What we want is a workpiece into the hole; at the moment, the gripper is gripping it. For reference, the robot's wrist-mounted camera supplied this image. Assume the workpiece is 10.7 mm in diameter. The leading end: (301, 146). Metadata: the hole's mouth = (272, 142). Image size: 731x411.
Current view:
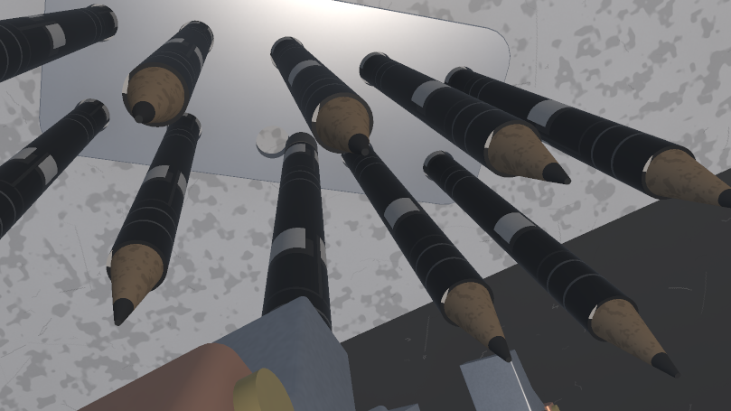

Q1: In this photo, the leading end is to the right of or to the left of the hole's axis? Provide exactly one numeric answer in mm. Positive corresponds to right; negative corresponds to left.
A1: +8.8
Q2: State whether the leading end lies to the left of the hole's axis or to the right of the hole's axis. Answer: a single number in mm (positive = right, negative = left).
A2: +8.8
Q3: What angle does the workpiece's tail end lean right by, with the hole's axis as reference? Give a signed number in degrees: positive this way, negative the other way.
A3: -6
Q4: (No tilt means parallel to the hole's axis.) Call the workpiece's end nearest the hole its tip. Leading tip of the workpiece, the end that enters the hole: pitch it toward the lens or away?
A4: Toward the lens
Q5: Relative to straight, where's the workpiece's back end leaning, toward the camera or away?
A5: It's leaning toward the camera.
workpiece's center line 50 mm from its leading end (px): (299, 198)
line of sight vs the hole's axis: 16°
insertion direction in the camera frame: [-0.09, -0.29, 0.95]
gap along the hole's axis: 14.2 mm
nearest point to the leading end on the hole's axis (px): (275, 153)
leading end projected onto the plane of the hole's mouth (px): (296, 136)
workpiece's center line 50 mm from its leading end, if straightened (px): (324, 202)
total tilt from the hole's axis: 7°
